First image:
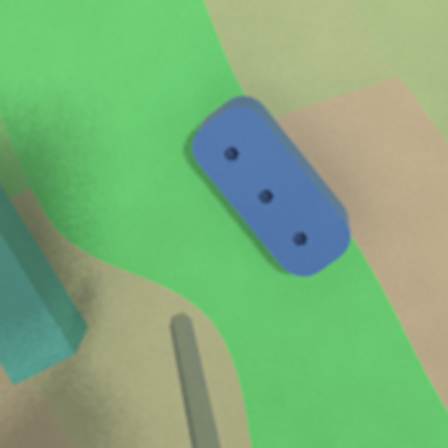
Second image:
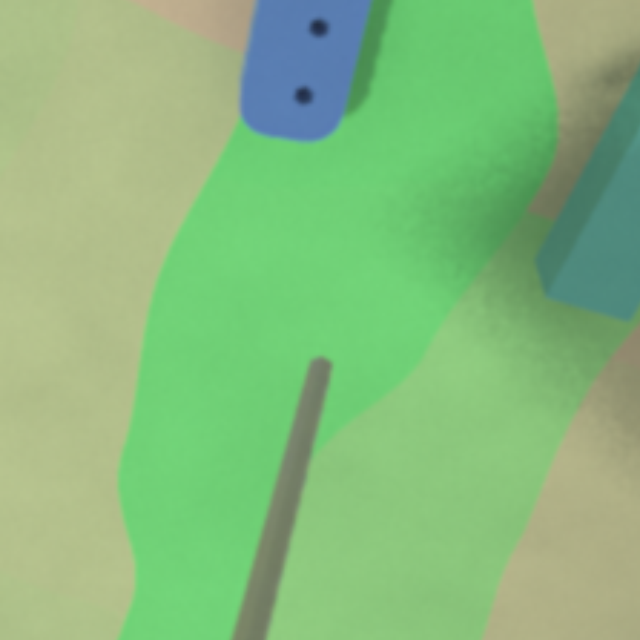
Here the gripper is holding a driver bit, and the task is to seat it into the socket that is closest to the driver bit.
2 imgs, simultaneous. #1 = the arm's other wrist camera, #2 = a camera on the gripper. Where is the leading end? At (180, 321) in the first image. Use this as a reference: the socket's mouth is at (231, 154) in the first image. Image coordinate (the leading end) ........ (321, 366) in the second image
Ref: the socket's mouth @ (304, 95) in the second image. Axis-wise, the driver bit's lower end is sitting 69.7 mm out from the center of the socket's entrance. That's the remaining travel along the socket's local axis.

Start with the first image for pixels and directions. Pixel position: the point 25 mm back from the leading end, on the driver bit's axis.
(204, 436)
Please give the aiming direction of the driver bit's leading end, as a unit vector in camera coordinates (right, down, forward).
[-0.20, -0.16, 0.97]
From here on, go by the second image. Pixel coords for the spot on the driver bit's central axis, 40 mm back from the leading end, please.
(271, 556)
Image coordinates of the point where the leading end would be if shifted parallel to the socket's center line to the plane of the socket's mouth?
(303, 96)
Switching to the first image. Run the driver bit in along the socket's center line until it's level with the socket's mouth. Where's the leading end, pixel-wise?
(231, 153)
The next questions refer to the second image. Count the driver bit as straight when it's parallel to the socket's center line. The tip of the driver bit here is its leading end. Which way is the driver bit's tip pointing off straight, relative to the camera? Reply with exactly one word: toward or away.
away
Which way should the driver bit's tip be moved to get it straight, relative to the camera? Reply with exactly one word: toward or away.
toward
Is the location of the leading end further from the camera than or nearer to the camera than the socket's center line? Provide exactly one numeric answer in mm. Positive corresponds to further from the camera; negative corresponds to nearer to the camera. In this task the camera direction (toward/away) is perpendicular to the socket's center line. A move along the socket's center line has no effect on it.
0.0
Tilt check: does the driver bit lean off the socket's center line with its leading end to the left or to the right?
Right
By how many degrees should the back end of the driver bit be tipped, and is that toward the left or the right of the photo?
8°, toward the right.
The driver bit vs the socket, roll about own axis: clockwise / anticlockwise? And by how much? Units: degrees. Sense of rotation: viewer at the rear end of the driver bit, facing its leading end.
Can't tell exactly from this view: somewhere between 13° clockwise and 19° anticlockwise. I'd look again from closer, or from another side.
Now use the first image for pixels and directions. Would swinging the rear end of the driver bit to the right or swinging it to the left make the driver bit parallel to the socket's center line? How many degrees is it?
Left, 14°
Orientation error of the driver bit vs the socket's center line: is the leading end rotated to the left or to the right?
Left
